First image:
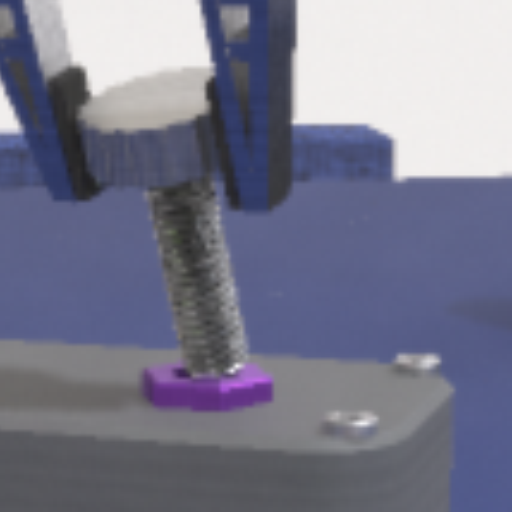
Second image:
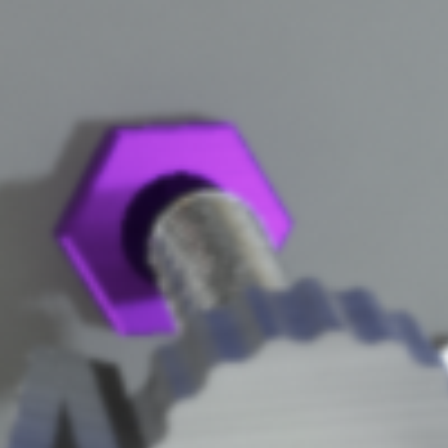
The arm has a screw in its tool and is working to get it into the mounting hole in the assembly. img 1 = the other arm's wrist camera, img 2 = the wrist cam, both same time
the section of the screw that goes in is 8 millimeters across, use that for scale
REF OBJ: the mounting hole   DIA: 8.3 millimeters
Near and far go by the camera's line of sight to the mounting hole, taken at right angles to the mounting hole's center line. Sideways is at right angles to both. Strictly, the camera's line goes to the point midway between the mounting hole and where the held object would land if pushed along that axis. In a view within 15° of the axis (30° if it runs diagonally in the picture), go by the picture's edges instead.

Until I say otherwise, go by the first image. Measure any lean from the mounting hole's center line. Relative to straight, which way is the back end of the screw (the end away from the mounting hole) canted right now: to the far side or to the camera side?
Camera side
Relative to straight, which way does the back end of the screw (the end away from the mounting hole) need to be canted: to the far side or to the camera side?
Far side
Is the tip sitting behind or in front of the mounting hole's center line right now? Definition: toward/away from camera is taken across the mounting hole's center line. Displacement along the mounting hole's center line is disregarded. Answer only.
in front
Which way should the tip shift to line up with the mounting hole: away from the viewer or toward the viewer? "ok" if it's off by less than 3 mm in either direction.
ok
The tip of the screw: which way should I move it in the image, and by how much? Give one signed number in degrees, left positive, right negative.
11°
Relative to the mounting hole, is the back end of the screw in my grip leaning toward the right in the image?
No
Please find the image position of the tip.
(216, 363)
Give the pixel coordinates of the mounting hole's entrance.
(206, 372)
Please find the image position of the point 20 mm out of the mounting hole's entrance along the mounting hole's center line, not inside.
(206, 204)
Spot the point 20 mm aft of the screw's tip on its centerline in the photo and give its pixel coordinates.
(184, 208)
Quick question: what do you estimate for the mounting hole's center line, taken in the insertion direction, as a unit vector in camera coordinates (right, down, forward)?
[0.01, 0.96, 0.29]
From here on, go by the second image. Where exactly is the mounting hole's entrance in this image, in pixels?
(179, 231)
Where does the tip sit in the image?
(206, 241)
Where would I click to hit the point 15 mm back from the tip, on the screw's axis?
(249, 339)
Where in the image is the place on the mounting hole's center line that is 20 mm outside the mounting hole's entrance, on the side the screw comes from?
(270, 271)
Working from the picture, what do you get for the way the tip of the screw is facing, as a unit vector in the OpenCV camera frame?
[-0.03, -0.42, 0.91]
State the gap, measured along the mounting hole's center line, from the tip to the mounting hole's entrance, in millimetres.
1.2
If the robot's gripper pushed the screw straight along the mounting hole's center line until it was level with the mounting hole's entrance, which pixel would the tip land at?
(200, 239)
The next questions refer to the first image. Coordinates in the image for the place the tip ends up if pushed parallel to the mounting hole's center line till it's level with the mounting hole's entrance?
(216, 374)
